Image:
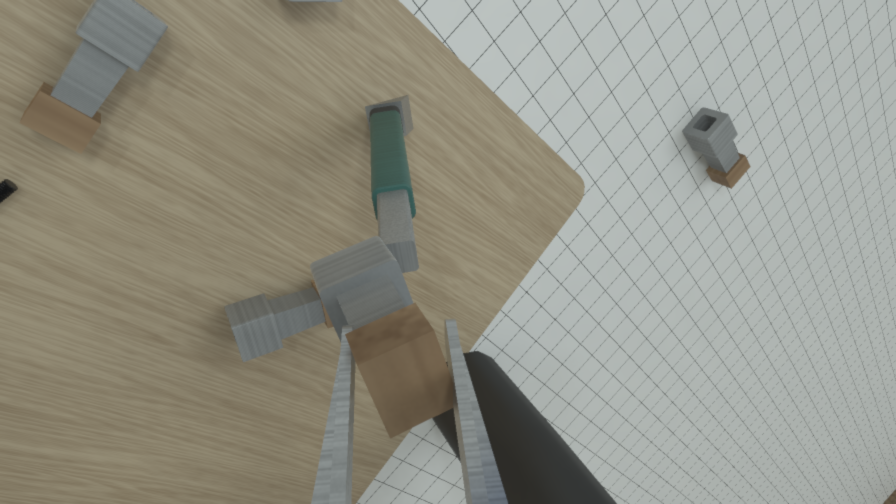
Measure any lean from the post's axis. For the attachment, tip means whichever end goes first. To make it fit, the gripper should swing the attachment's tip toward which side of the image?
Right
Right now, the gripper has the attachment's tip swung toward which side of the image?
Left
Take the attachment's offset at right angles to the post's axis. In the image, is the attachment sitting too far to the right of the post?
No
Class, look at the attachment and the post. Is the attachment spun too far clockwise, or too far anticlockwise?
anticlockwise
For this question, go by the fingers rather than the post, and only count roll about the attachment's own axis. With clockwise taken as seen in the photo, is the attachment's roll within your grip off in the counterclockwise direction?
Yes
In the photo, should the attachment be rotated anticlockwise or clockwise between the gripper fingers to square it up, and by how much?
It should be rotated 16° clockwise between the fingers.
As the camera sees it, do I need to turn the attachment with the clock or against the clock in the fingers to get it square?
with
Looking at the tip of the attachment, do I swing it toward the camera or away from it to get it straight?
Toward
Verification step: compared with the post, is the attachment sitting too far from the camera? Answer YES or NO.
YES
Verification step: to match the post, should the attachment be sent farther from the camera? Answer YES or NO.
NO
